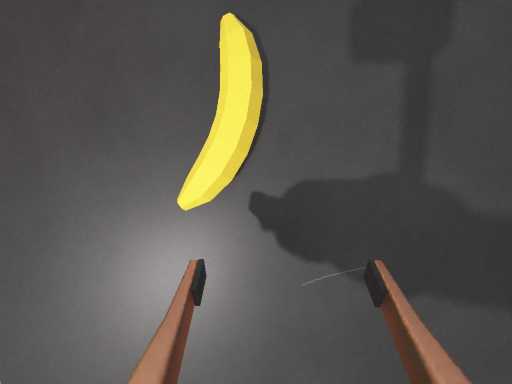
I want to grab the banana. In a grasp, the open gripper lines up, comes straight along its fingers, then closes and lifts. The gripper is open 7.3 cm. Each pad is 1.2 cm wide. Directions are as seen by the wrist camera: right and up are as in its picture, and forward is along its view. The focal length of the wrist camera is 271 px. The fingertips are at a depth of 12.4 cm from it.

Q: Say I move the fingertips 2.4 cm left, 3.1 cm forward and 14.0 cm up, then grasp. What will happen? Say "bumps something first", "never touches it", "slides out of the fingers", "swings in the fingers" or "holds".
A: never touches it
